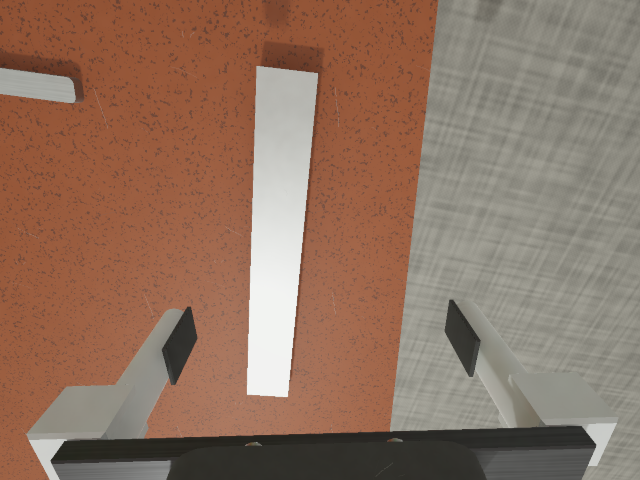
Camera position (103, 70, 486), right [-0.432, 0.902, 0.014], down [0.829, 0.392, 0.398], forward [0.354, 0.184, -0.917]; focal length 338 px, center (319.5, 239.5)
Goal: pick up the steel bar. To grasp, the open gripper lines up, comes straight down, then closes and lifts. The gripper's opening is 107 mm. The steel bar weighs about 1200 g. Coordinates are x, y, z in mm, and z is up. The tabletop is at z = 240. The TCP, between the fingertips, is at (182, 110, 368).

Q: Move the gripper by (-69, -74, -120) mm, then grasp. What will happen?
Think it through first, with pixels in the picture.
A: Open fingertips: (175, 84) and (343, 80)
Their height above the table: 8 mm
Way in: clear.
The fingers overlap it by 6 mm from their tips.
Width at the pads: 38 mm
Once gripped, the pads press on it head-on.
Weight: about 1200 g
Center of mass: (276, 262), 131 mm horizontally from the middle of where it's gripped
That's more twist than the pads can resist.
Answer: It swings in the fingers, since they grip too far from its center of mass.

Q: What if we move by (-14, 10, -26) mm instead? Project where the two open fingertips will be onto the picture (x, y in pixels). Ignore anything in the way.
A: (239, 275) and (459, 269)

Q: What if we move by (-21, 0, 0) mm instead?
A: (210, 284) and (475, 276)

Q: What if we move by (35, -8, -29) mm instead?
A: (178, 332) and (378, 327)

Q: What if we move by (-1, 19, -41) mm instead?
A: (254, 286) and (449, 280)
